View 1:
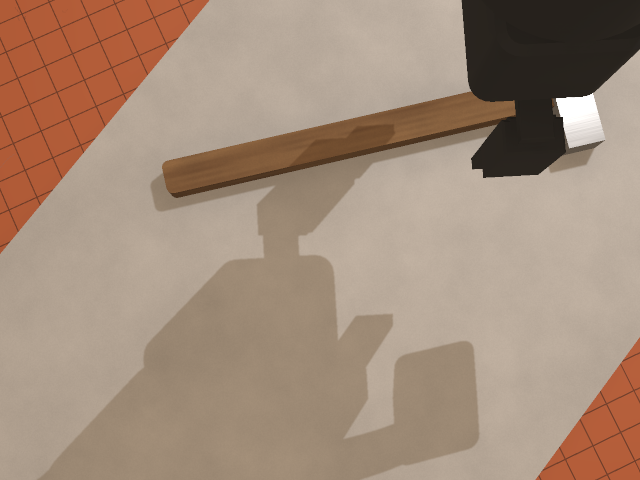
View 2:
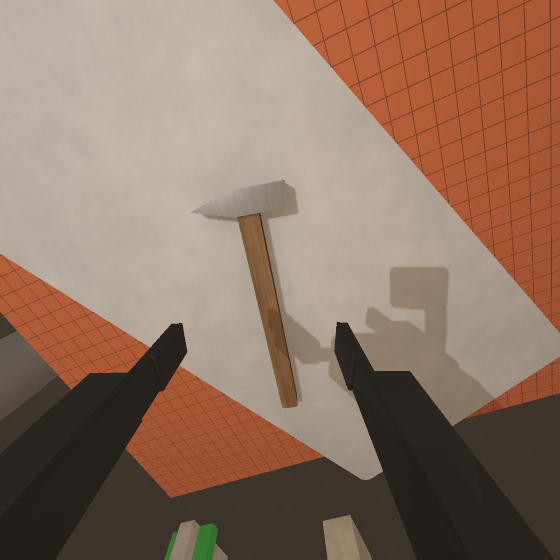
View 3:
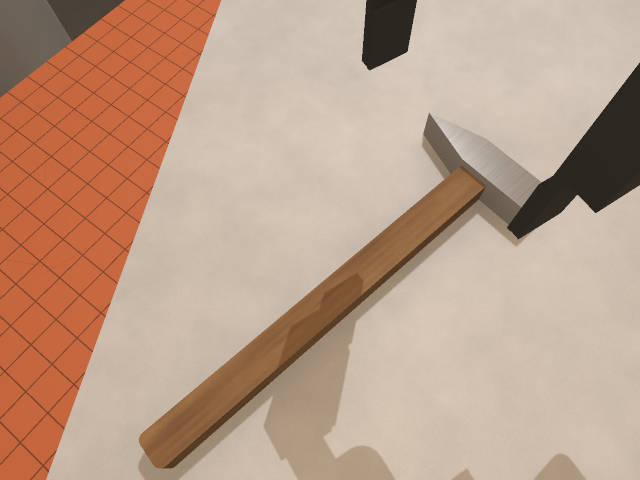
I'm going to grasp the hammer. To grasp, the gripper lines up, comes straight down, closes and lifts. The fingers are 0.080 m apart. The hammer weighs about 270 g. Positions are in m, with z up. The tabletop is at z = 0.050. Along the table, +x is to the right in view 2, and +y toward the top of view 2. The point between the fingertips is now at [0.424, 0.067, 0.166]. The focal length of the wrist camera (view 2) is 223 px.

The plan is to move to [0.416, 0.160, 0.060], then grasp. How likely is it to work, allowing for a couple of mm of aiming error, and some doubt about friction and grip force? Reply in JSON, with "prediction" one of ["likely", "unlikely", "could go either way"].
{"prediction": "unlikely"}

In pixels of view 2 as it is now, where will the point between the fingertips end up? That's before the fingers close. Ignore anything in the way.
[258, 170]
